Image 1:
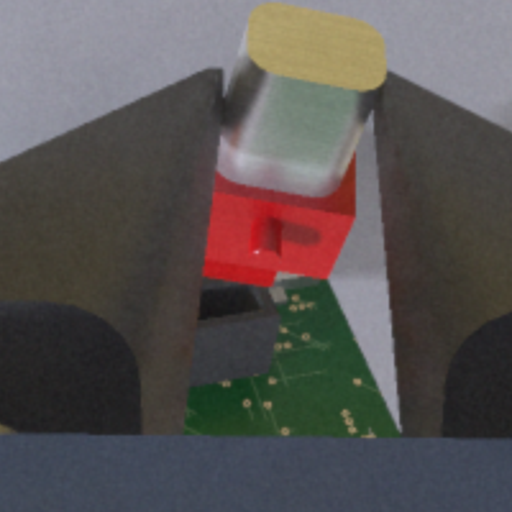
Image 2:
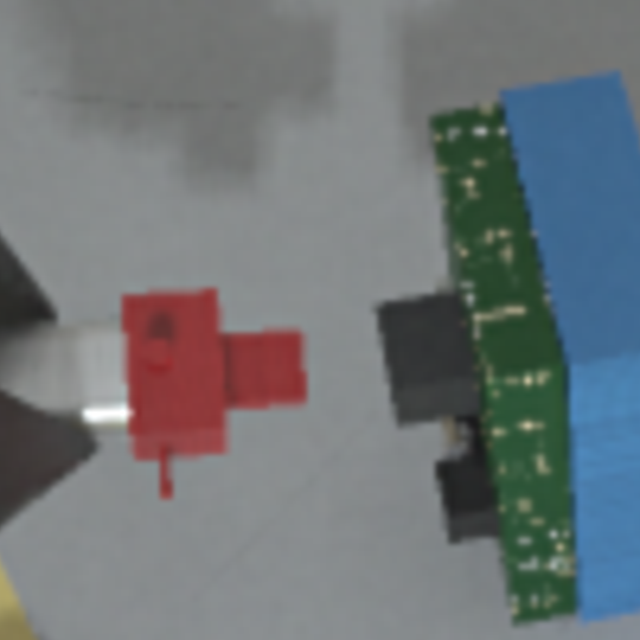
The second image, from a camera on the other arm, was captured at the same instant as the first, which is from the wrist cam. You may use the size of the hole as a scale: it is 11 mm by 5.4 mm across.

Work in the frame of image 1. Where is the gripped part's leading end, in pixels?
(236, 268)
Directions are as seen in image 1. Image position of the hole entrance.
(220, 299)
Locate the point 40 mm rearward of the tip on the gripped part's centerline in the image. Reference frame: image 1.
(307, 72)
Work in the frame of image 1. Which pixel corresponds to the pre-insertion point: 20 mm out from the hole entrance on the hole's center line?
(239, 200)
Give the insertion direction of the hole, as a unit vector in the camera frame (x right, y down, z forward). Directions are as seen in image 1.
[-0.18, 0.81, 0.56]
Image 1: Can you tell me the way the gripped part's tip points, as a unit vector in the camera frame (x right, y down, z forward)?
[-0.26, 0.71, 0.65]
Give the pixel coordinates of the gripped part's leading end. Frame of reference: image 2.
(304, 367)
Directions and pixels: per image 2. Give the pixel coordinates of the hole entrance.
(385, 366)
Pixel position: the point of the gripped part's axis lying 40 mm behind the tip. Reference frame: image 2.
(18, 386)
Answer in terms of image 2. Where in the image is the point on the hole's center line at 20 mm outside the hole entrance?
(250, 391)
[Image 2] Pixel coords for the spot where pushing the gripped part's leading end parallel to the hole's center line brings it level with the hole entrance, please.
(382, 352)
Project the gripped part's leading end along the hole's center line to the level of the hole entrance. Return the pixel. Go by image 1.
(225, 323)
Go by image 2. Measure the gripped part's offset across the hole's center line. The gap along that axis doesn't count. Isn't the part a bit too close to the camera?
Yes
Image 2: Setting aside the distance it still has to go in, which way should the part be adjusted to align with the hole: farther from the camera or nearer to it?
Farther
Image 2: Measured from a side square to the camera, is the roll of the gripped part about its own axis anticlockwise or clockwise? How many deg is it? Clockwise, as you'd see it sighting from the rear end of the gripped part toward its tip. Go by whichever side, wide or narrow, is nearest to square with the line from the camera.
Unclear from this view: probably between 17° clockwise and 26° anticlockwise. A closer look or another angle would help.
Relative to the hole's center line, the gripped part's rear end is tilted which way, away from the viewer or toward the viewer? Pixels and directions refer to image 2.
toward
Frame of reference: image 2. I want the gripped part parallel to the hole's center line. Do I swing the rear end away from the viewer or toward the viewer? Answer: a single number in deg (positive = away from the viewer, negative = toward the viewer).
+6
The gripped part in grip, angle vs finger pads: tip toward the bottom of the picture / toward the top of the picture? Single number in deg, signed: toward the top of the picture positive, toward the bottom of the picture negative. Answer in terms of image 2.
-13
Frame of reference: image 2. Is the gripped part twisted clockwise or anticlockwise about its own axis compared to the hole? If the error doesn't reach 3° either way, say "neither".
clockwise
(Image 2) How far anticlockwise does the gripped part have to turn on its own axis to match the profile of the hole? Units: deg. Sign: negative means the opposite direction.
+19
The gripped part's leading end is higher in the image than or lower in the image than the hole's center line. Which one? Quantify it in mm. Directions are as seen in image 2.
higher, 2.0 mm
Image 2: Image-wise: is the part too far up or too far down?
Too far up
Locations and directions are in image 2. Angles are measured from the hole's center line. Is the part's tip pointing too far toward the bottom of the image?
Yes
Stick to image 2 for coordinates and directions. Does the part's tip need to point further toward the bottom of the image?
No
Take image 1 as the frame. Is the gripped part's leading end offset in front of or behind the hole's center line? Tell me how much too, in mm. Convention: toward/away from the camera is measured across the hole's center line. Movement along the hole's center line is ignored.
in front, 4.4 mm
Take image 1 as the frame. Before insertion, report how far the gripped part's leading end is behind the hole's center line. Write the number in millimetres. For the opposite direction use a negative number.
-4.4
